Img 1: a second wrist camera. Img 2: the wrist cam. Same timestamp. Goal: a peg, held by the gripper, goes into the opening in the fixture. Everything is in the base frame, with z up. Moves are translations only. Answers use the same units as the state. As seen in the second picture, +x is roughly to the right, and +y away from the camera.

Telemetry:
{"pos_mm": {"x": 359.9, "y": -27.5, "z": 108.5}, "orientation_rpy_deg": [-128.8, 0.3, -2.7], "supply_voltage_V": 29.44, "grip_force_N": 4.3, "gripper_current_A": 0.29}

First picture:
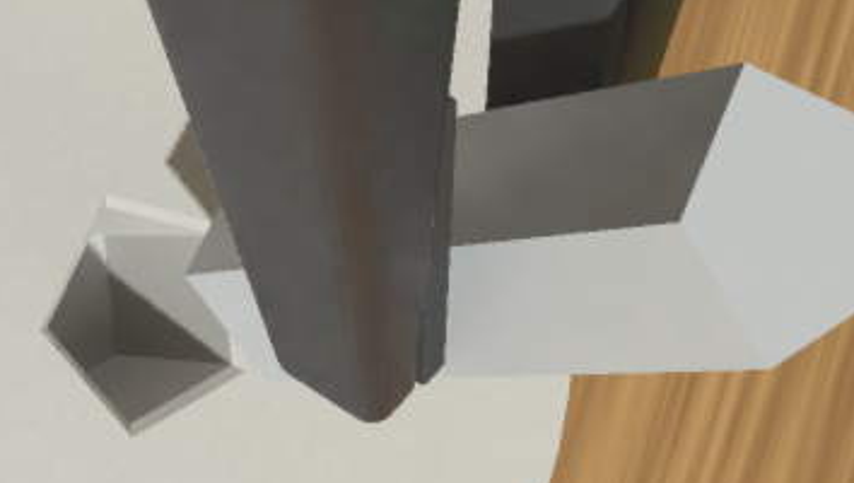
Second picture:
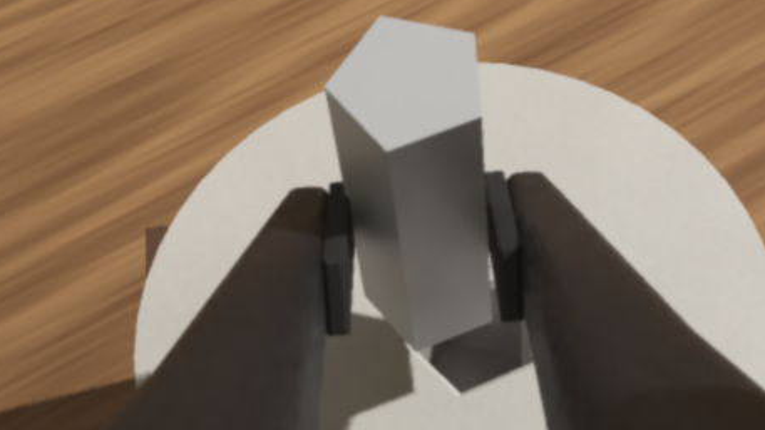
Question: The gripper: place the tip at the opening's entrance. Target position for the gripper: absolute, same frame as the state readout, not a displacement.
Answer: {"x": 364.3, "y": -27.2, "z": 97.3}
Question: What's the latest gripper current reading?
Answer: 0.29 A
